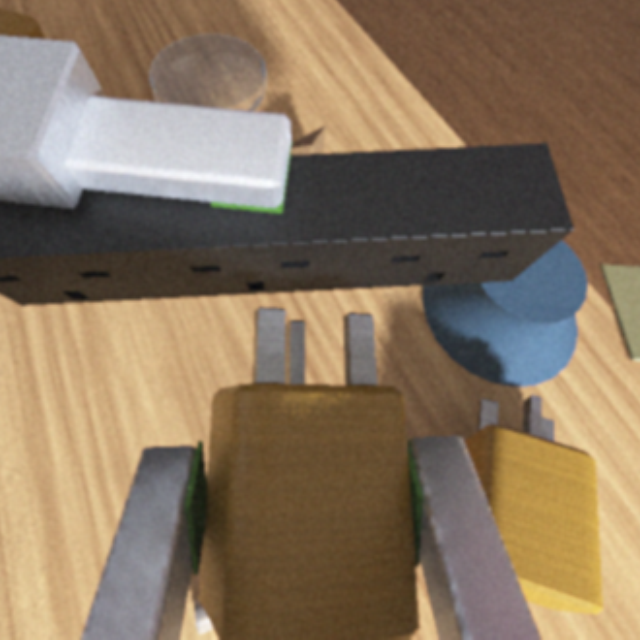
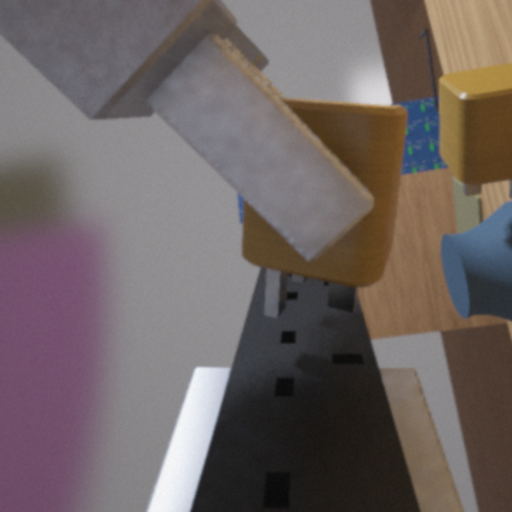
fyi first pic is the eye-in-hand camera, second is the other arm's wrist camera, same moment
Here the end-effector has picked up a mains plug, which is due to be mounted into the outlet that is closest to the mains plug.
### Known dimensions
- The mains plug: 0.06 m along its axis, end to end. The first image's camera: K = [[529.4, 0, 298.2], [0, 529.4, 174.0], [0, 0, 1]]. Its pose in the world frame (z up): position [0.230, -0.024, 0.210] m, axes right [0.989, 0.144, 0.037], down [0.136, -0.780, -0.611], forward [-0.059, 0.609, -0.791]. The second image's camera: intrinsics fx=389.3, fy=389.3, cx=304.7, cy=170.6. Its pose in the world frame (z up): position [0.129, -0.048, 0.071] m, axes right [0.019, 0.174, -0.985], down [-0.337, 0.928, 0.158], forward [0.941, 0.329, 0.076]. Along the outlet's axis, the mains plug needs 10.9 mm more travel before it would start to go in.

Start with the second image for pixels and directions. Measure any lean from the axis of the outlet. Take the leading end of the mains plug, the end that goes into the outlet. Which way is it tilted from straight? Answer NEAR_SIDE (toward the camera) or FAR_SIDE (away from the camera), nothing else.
FAR_SIDE
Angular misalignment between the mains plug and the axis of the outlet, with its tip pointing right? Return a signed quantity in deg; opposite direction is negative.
-4
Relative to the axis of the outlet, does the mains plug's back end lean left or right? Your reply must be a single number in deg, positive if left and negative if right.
-4
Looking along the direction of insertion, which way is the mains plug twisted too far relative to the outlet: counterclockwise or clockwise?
clockwise
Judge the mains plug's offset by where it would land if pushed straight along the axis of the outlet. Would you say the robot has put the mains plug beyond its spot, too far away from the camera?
Yes
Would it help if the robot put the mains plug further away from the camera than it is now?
No
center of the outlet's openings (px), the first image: (254, 278)
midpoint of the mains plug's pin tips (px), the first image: (302, 317)
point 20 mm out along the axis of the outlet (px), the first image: (254, 358)
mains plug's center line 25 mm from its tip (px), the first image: (302, 427)
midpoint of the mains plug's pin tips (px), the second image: (317, 301)
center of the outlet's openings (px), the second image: (320, 359)
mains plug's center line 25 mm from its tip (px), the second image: (323, 224)
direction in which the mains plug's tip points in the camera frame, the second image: [-0.06, 0.98, 0.20]
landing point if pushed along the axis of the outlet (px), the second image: (317, 334)
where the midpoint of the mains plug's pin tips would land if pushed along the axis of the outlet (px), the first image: (300, 275)
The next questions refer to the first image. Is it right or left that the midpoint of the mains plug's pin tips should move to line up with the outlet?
left
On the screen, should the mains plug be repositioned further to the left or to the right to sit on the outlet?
It should be repositioned further to the left.
